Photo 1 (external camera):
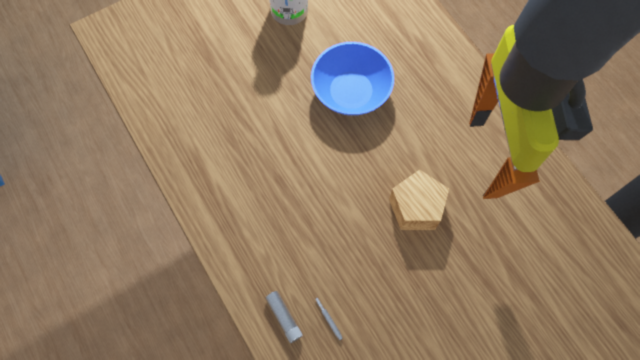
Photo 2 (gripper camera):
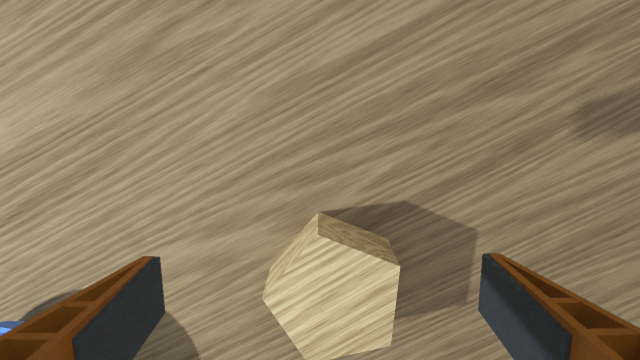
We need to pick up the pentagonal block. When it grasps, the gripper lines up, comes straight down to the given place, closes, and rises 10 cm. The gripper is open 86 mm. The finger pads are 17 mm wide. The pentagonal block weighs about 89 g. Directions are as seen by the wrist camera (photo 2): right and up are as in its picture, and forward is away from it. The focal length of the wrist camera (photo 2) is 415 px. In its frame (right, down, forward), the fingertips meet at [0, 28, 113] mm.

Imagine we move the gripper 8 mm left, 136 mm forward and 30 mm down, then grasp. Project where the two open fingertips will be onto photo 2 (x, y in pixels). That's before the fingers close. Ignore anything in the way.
[236, 278] and [379, 276]

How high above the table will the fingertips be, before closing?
10 mm

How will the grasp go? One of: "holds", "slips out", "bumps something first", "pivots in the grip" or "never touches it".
bumps something first
